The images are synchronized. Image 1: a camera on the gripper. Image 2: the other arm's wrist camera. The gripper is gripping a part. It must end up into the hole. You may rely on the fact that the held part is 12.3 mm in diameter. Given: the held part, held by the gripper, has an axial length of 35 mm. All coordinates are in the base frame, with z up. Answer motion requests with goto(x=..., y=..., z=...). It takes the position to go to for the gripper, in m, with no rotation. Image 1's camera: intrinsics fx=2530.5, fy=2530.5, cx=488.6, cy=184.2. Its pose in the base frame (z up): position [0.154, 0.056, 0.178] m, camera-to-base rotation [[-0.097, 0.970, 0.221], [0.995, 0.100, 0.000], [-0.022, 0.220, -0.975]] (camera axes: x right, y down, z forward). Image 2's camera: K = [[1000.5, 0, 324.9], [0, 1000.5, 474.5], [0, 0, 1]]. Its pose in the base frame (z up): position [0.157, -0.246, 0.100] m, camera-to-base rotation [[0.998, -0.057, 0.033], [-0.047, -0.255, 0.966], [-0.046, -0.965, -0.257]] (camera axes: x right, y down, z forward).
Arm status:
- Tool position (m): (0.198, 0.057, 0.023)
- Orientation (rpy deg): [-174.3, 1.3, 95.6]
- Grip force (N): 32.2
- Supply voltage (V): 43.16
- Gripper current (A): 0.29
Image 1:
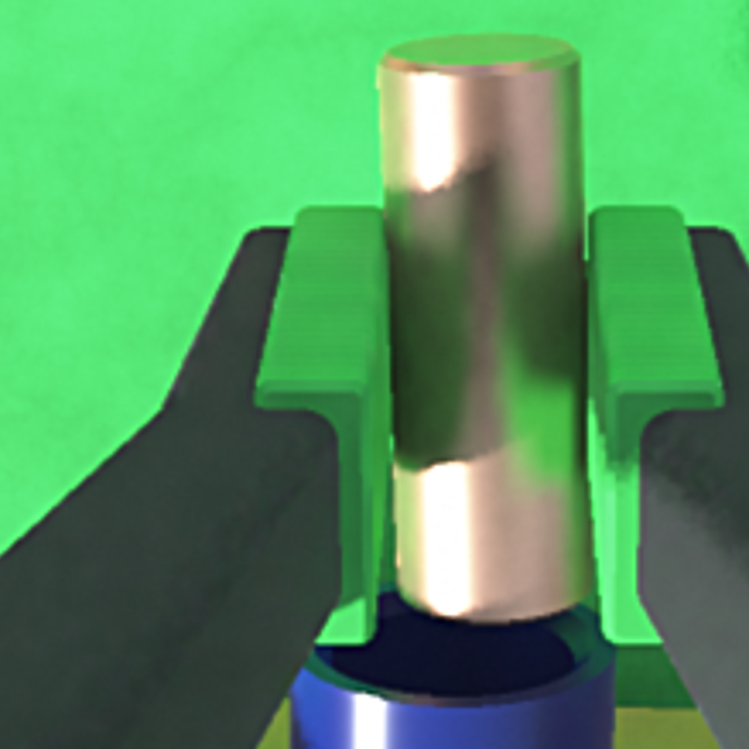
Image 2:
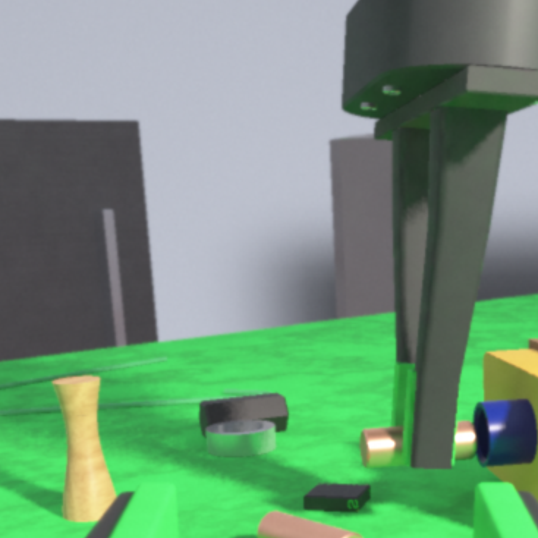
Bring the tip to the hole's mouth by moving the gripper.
goto(x=0.201, y=0.055, z=0.025)
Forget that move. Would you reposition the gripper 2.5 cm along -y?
goto(x=0.198, y=0.032, z=0.023)
